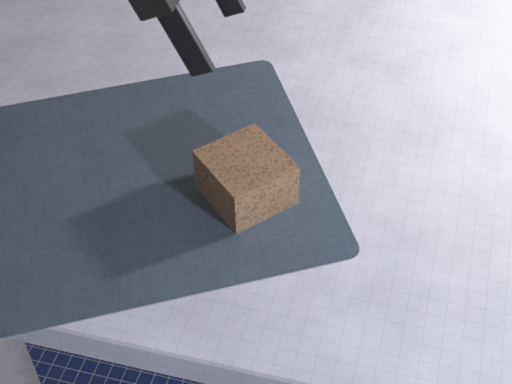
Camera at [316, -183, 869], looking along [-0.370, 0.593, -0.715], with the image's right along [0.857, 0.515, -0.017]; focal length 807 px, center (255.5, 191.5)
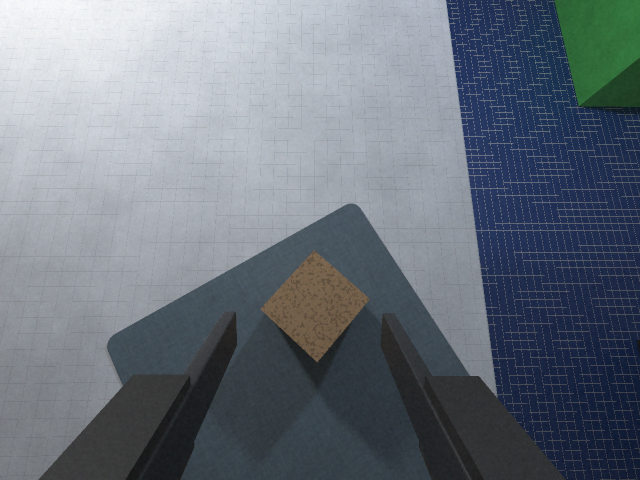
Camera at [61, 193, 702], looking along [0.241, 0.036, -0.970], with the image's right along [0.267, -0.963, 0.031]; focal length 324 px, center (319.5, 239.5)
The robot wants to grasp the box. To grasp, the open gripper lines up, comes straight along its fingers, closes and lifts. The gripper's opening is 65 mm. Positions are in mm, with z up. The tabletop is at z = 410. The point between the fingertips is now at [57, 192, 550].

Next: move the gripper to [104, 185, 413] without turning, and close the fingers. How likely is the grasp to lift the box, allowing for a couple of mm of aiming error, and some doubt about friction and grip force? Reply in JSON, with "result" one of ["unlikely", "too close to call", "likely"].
{"result": "unlikely"}

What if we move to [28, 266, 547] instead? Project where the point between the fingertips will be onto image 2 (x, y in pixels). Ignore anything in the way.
[132, 348]

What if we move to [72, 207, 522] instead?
[289, 293]
